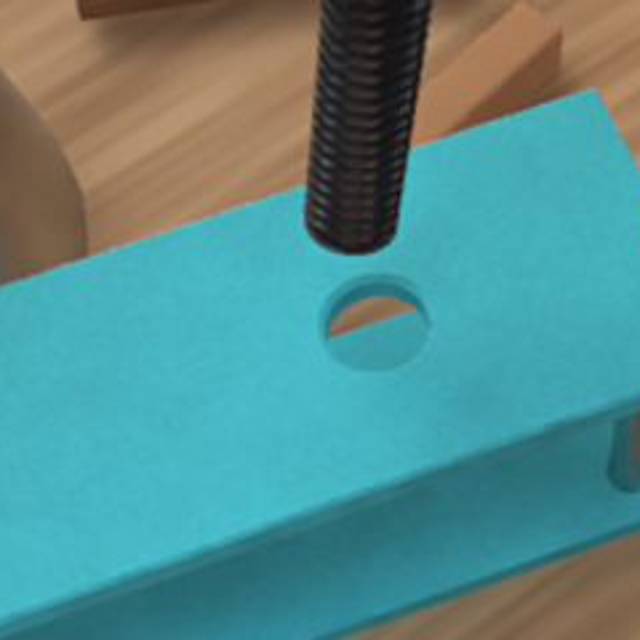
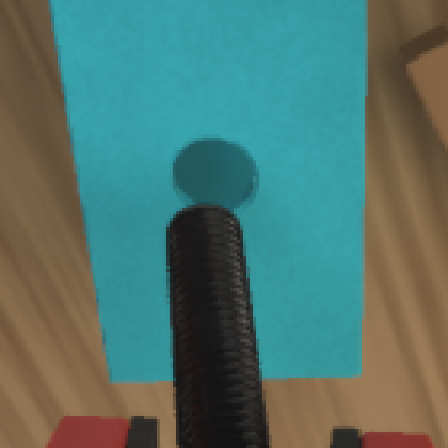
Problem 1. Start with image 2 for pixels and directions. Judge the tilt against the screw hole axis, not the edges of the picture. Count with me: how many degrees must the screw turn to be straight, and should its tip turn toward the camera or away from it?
10 degrees, away from the camera.
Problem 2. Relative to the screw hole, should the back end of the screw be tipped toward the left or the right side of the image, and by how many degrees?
Toward the left side, 8 degrees
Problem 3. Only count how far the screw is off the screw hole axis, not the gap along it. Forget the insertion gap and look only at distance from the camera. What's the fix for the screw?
Move it away from the camera.
